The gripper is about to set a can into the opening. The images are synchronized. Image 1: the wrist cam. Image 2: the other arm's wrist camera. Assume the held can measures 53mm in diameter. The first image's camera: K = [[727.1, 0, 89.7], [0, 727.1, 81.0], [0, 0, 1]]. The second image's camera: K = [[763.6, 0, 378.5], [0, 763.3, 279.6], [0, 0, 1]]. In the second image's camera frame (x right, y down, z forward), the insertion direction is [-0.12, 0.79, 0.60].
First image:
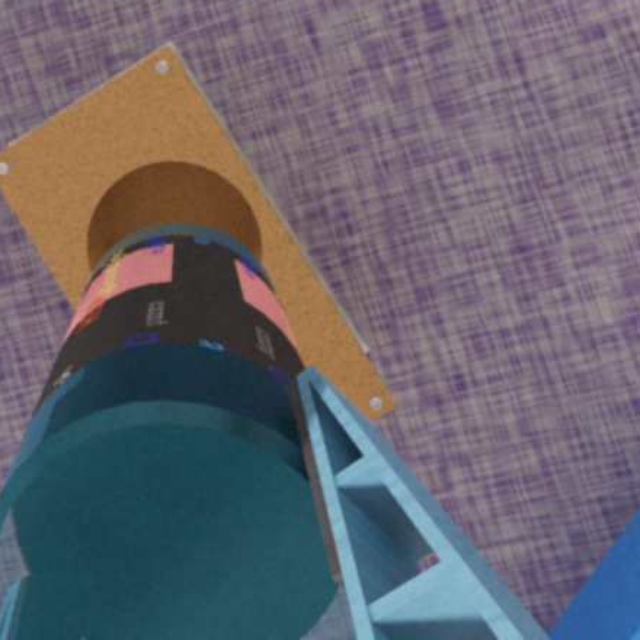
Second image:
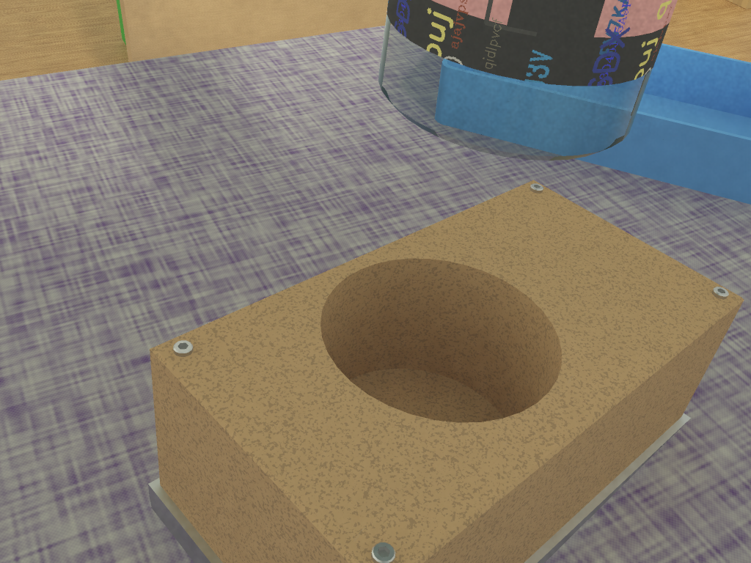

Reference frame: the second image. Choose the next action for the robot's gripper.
Shift the can 3.6 mm toward the viewer. Then push it straight in.
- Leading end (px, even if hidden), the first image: (180, 318)
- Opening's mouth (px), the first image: (173, 247)
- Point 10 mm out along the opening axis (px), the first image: (172, 255)
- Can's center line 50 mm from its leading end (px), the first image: (178, 408)
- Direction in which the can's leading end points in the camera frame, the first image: [0.13, -0.04, 0.99]
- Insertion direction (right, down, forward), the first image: [0.13, -0.04, 0.99]
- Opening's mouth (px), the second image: (441, 330)
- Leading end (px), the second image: (502, 102)
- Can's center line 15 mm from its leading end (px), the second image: (519, 31)
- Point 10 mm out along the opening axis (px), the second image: (448, 300)
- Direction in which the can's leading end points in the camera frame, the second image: [-0.13, 0.79, 0.60]
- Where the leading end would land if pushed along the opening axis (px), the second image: (449, 323)
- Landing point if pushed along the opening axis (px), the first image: (180, 255)
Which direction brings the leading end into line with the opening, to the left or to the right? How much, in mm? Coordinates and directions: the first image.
Left, 2.7 mm
